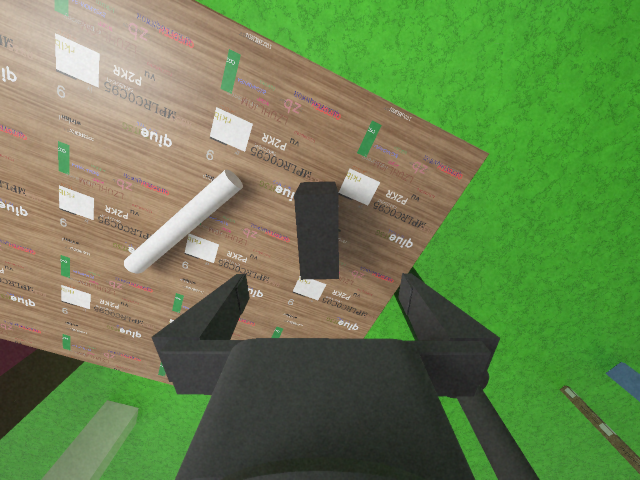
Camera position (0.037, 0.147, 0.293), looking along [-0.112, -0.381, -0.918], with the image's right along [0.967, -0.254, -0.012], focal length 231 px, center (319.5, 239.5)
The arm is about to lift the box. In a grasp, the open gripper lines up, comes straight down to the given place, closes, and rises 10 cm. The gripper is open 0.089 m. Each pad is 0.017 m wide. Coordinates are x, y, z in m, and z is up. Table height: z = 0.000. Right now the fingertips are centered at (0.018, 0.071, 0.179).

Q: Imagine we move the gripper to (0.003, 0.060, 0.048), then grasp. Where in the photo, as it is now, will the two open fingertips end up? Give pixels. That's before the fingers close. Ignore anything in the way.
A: (273, 229) and (352, 229)

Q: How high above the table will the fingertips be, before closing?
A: 0.048 m

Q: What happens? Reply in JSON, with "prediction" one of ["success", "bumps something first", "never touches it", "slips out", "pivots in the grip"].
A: {"prediction": "success"}
